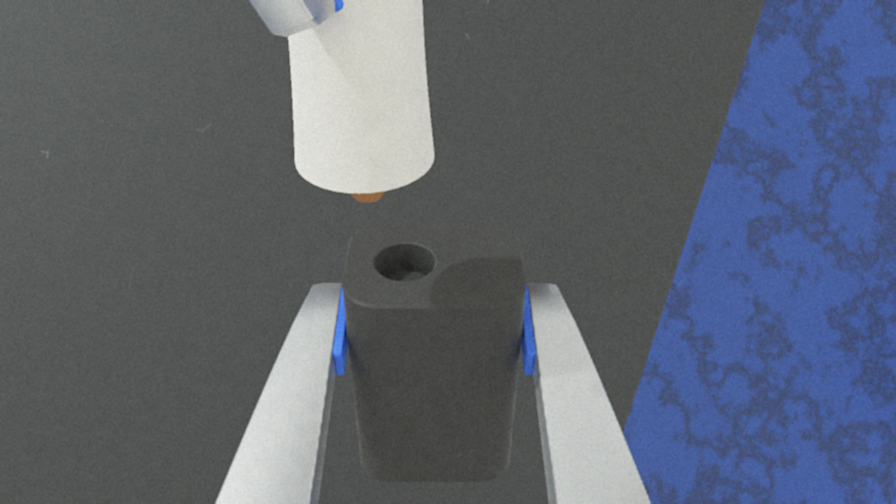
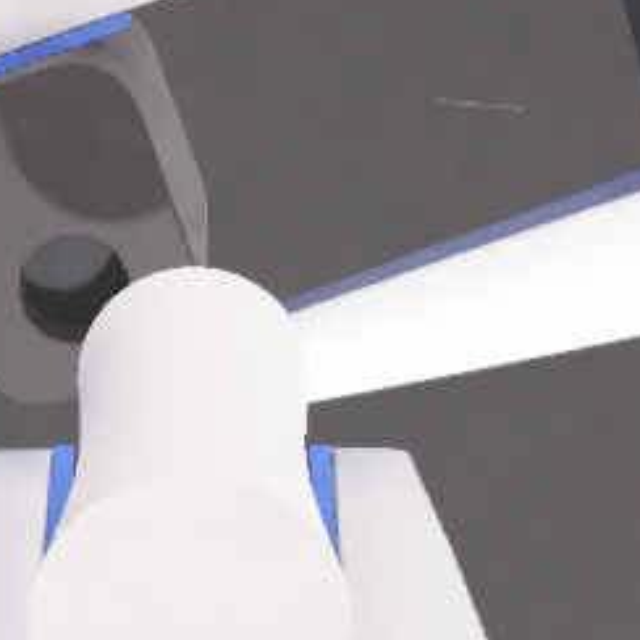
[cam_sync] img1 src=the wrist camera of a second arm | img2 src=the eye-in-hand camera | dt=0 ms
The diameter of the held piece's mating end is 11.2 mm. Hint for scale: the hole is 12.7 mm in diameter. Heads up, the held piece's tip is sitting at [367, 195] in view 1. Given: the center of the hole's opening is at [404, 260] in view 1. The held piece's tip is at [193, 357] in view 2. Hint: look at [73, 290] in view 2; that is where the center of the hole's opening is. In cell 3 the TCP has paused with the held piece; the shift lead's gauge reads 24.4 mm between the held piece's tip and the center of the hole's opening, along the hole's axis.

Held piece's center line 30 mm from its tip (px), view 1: [355, 23]
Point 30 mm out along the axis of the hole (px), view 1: [399, 130]
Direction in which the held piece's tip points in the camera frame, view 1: [0.00, 0.79, 0.61]
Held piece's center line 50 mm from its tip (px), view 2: [191, 545]
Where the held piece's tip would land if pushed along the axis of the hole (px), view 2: [194, 295]
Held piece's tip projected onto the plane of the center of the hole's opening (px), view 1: [375, 301]
